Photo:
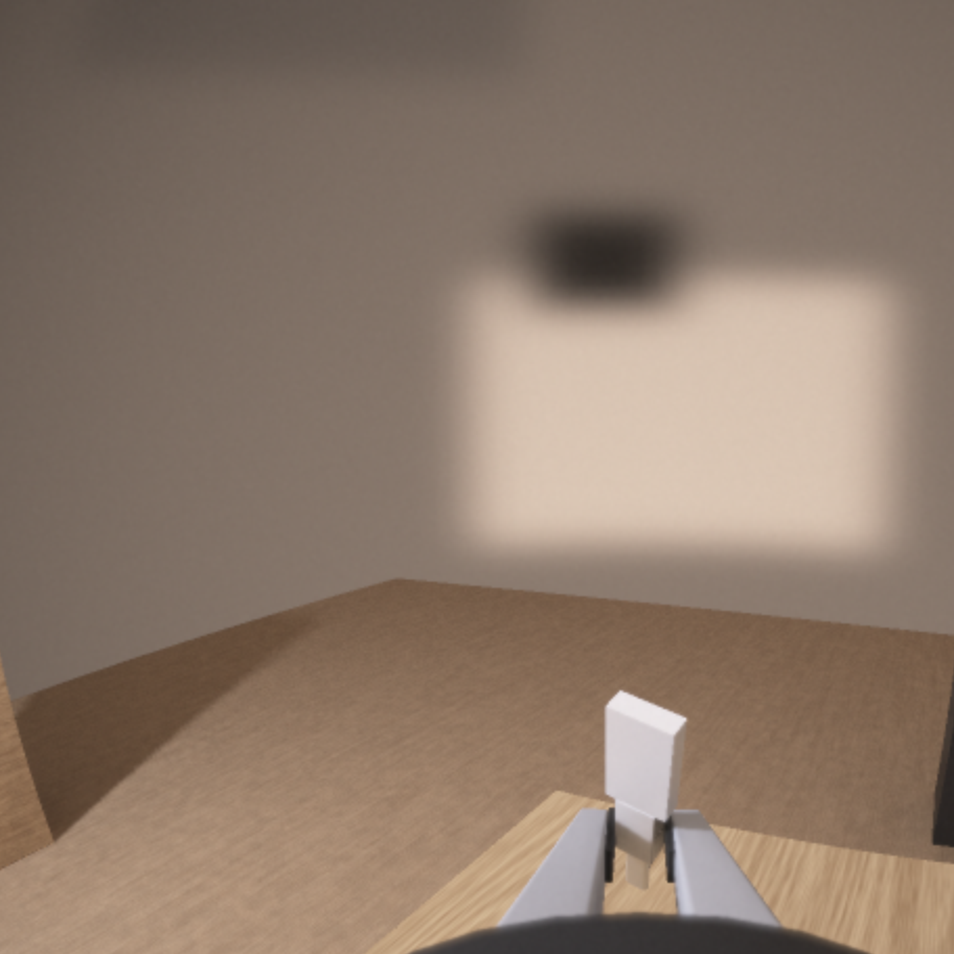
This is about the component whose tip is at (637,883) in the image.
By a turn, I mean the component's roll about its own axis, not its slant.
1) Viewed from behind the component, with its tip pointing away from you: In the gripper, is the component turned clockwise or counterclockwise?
clockwise
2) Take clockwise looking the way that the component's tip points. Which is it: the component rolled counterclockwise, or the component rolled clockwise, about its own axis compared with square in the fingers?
clockwise
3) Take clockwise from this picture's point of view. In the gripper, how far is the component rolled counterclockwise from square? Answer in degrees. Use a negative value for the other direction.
-30
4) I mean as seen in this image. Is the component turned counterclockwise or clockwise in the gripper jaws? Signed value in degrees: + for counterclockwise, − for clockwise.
-30
